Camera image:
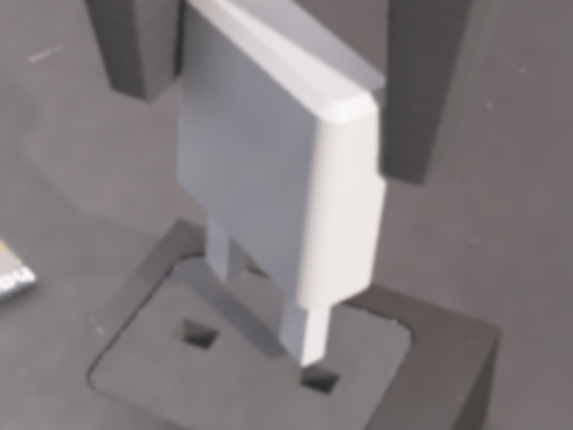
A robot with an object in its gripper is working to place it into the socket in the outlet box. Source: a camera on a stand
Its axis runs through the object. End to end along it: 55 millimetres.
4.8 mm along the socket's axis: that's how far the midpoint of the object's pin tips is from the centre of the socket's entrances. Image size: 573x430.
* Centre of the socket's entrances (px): [254, 355]
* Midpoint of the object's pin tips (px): [261, 309]
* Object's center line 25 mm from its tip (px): [273, 194]
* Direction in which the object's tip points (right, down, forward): [-0.11, 0.80, 0.60]
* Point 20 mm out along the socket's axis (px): [254, 266]
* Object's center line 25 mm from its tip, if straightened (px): [262, 194]
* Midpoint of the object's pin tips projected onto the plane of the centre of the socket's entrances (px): [261, 329]
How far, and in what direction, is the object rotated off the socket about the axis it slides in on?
29 degrees clockwise
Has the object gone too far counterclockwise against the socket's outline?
No
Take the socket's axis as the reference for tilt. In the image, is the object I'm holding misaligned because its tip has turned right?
No
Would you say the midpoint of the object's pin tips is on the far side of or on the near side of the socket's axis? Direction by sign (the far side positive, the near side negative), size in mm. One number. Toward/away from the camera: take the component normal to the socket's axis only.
5.8
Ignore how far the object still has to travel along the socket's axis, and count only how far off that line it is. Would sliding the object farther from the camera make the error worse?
Yes
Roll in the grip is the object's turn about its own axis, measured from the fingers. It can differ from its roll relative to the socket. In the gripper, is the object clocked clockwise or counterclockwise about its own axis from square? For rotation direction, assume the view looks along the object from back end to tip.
Clockwise
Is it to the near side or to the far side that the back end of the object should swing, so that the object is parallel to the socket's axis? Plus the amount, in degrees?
0 deg
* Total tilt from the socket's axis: 4 deg
